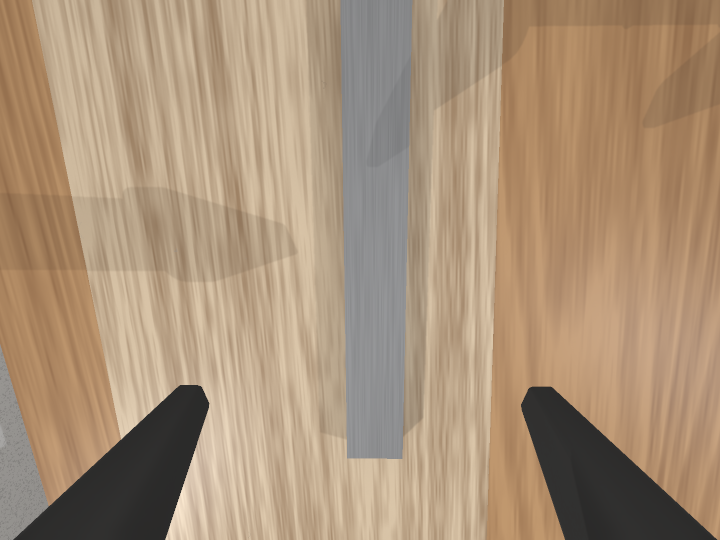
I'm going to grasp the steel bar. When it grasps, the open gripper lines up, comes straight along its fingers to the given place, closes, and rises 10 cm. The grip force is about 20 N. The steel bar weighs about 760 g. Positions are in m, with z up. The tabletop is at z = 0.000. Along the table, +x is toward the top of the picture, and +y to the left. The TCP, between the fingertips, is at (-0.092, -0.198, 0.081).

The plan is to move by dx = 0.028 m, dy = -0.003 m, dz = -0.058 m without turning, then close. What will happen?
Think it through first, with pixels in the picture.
Open fingertips: (264, 270) and (477, 270)
Their height above the table: 0.023 m
Way in: clear.
Between the pads: nothing. They close 0.006 m short of it.
Answer: The fingers miss it, and close on air.

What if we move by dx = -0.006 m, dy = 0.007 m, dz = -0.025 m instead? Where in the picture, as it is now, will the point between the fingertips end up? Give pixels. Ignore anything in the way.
(345, 374)

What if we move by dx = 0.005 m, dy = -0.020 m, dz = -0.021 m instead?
(419, 350)

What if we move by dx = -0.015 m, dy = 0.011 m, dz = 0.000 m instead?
(328, 438)
